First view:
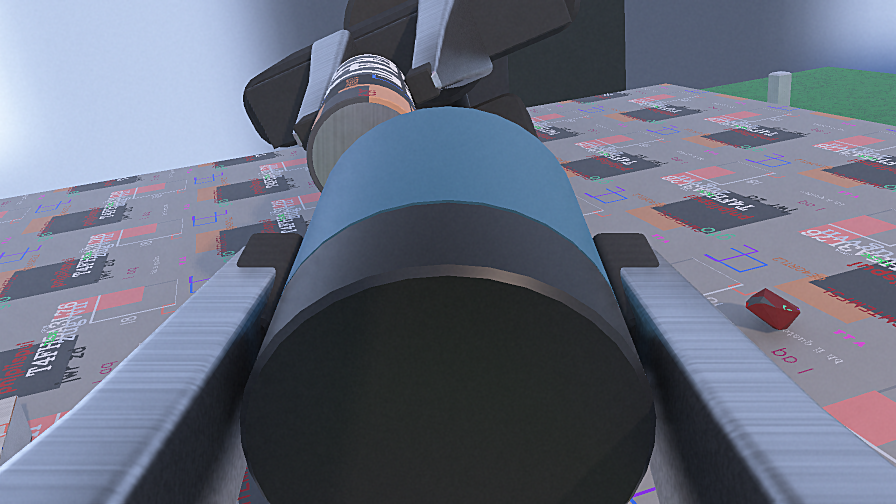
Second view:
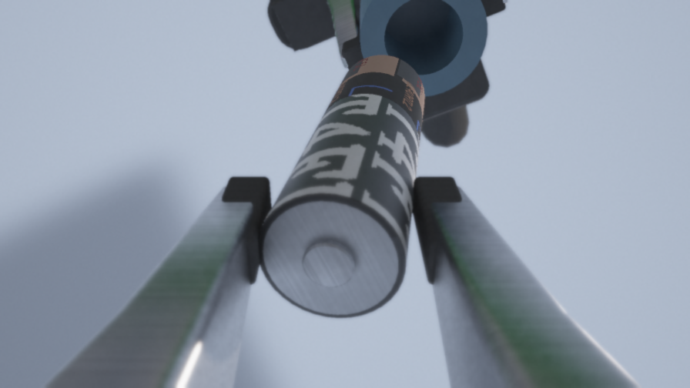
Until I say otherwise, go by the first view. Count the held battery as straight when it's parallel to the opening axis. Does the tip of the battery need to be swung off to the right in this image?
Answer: No.
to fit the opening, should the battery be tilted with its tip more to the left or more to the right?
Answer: left
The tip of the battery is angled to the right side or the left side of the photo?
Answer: It is angled to the right side.
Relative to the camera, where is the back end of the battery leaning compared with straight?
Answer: Away from the camera
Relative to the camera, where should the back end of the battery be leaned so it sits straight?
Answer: Toward the camera
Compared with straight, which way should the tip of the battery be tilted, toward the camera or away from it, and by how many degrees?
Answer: Away from the camera, 8°
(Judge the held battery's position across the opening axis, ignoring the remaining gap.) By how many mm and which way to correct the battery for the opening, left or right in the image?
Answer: 13.8 mm right
